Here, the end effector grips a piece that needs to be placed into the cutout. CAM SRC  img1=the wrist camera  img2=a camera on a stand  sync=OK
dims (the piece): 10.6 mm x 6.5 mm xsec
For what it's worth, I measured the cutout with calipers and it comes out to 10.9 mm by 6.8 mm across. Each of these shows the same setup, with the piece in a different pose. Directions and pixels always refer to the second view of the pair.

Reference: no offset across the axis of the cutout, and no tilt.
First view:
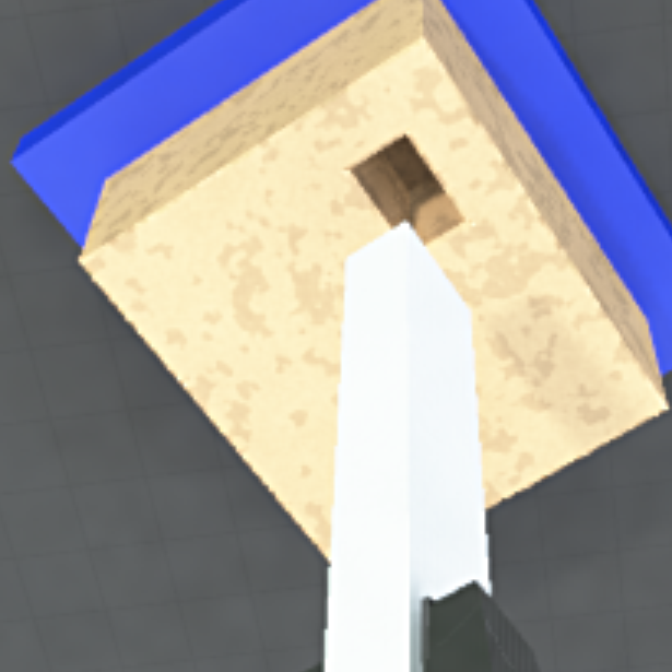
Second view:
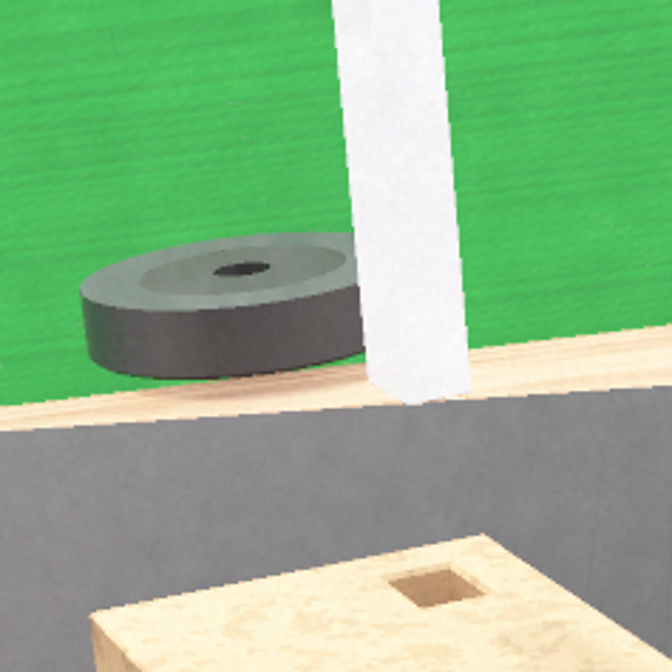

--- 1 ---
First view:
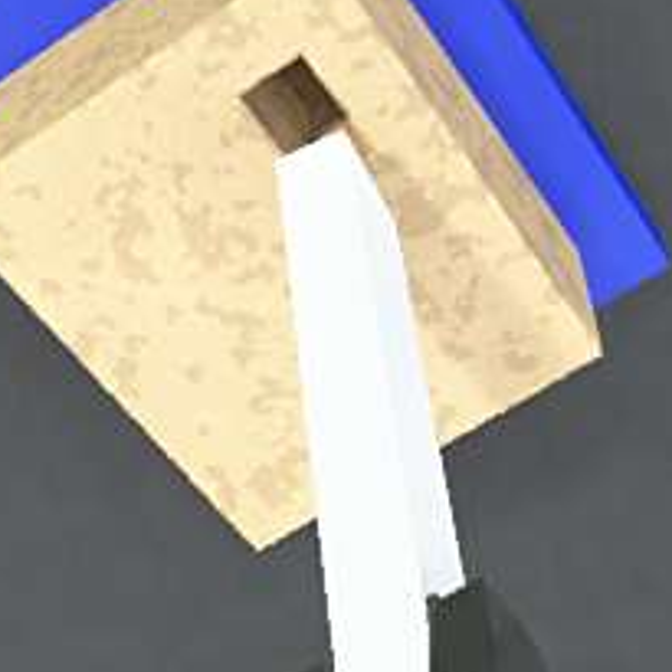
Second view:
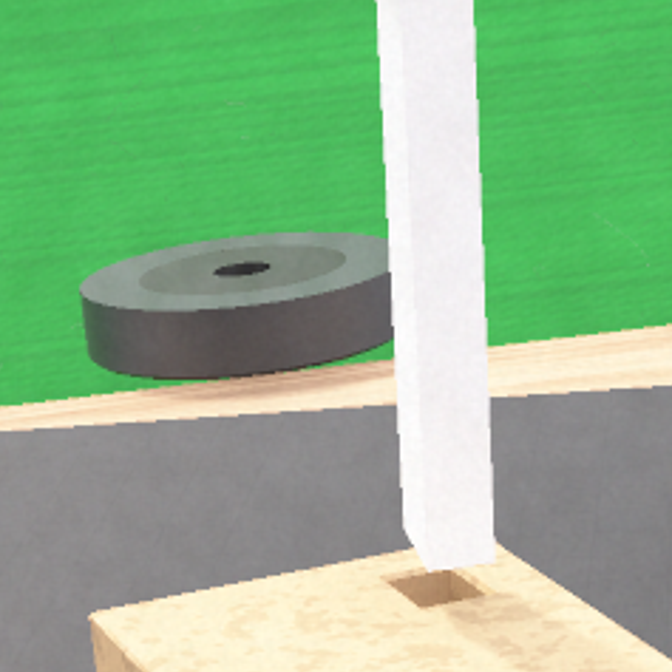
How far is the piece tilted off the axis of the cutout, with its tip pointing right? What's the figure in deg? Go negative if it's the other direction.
-2
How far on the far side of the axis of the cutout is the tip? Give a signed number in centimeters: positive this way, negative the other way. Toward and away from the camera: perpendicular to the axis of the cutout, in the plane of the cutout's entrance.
-0.42
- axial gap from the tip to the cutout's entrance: 0.50 cm

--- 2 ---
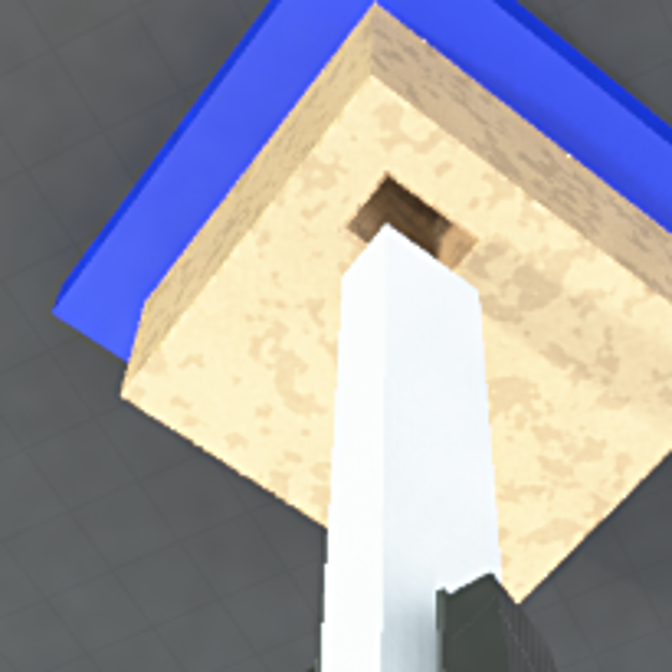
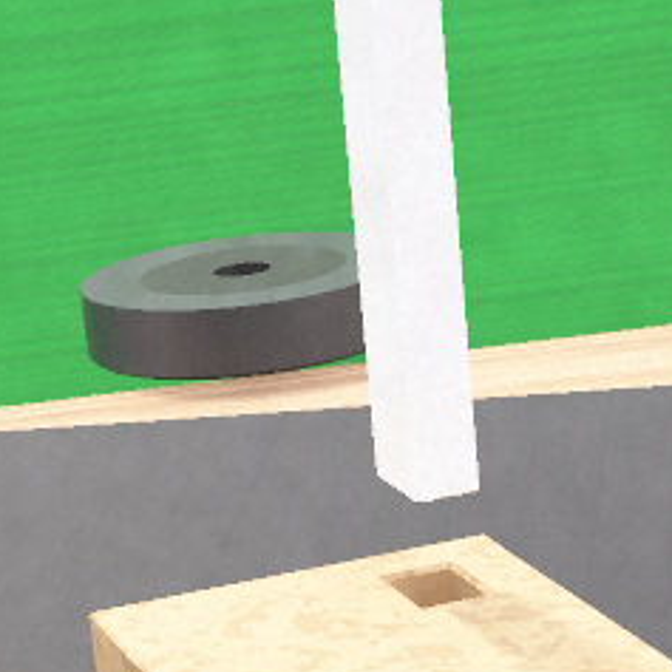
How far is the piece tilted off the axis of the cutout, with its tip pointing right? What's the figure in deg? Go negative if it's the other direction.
0
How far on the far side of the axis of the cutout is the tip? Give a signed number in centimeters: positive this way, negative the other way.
0.01
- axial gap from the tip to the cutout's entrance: 1.02 cm

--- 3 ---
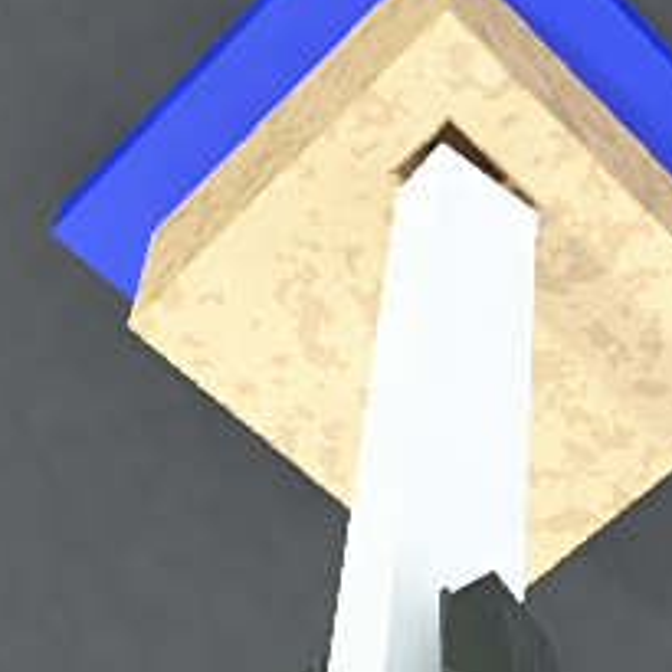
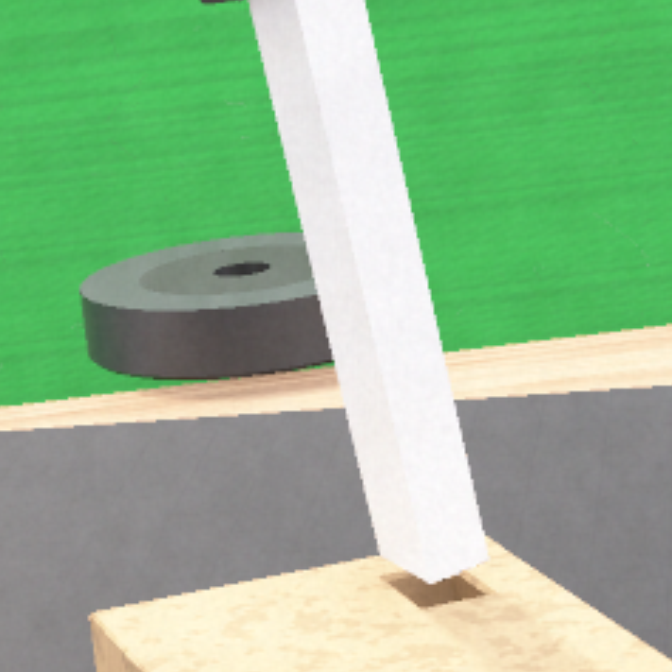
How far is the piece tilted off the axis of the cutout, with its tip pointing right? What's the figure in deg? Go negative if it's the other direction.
7
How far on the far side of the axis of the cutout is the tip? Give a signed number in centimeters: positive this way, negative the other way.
0.00
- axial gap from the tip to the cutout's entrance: 0.25 cm

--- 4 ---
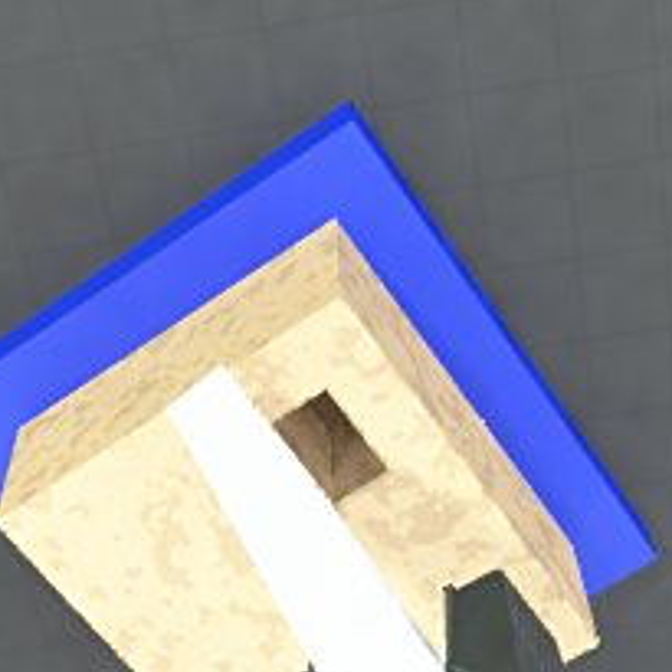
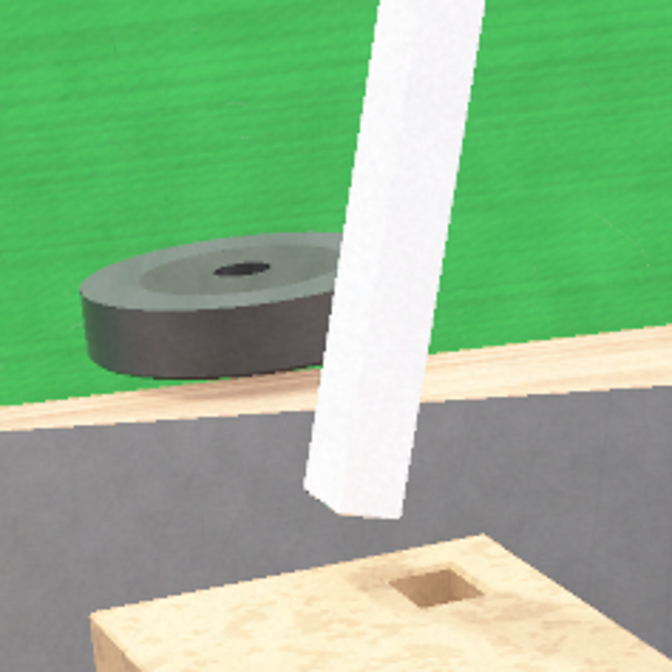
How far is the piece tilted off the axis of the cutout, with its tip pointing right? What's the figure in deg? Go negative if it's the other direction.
-14
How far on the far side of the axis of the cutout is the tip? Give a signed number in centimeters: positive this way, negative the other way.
0.82
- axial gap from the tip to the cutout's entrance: 0.64 cm

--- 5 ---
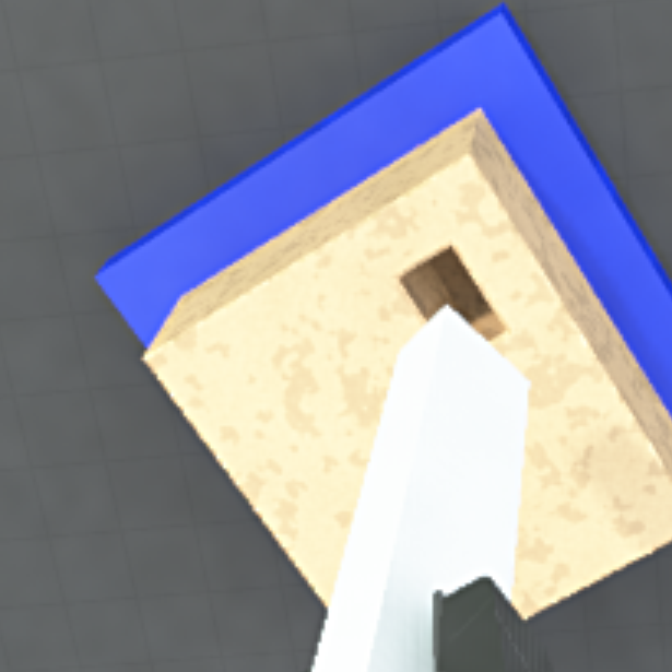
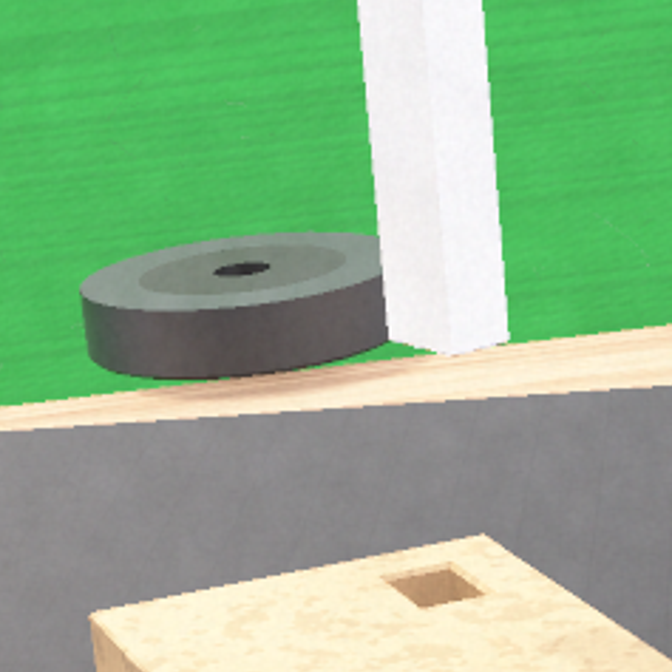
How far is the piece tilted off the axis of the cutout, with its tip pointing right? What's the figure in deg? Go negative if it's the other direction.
0
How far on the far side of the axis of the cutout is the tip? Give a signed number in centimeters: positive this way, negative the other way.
0.14
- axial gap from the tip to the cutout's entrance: 2.36 cm
